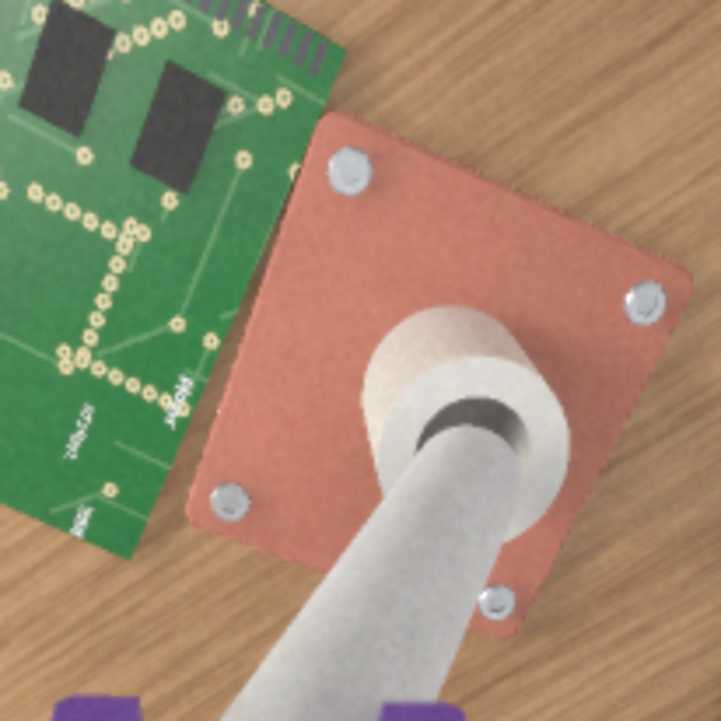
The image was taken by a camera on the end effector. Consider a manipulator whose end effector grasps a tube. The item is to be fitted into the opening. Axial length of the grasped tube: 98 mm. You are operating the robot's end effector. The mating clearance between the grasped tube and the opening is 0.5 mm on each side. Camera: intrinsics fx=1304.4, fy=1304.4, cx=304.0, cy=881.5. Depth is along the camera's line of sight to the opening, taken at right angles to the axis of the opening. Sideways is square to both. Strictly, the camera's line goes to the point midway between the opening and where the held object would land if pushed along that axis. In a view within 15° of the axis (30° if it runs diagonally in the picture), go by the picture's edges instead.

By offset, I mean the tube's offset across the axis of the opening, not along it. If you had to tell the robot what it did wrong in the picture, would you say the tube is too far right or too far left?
I'd say it's too far left.
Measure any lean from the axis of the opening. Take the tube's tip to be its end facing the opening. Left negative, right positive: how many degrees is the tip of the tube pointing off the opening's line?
13°
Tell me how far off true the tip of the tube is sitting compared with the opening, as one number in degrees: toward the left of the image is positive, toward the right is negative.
-13°
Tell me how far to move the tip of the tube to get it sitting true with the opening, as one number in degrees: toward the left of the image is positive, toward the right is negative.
13°
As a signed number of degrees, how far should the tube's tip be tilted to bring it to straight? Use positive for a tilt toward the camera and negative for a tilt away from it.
+9°
